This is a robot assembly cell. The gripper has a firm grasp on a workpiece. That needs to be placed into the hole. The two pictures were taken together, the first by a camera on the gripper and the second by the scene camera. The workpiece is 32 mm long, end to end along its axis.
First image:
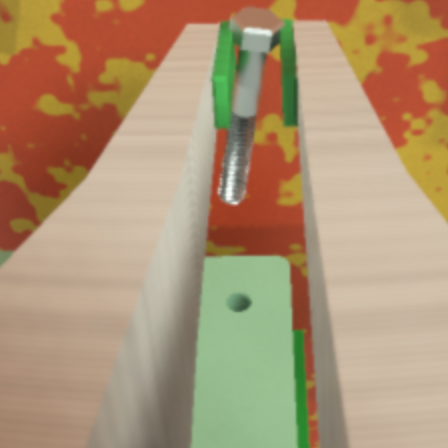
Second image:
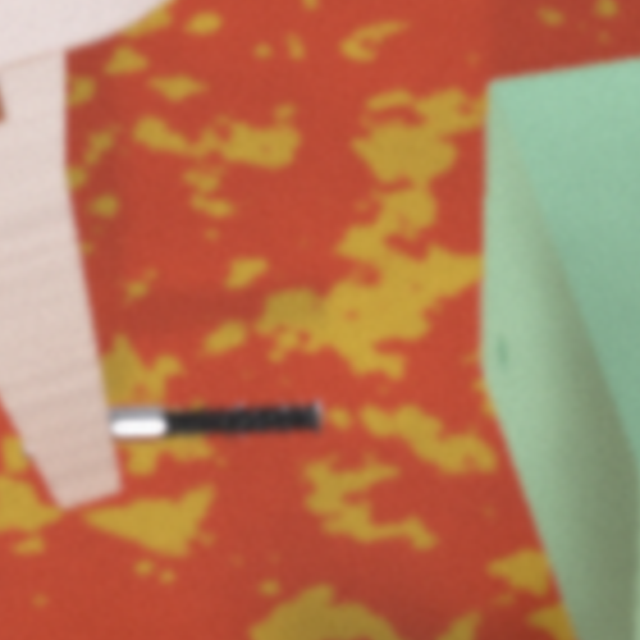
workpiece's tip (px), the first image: (231, 195)
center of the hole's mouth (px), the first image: (238, 302)
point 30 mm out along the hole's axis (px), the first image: (226, 166)
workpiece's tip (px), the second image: (320, 417)
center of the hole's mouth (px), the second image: (502, 354)
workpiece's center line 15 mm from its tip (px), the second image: (180, 422)
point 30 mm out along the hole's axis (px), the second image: (226, 399)
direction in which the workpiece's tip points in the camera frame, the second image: [1.00, -0.04, 0.03]
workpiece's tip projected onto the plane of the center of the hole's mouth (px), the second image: (501, 387)
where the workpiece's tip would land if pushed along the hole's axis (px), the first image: (238, 279)
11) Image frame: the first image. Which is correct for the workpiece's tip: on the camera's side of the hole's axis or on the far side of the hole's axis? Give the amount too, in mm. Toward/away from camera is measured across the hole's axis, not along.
4.9 mm to the far side
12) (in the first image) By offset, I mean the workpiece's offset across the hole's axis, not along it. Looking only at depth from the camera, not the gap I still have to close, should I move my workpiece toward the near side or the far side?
Toward the near side.
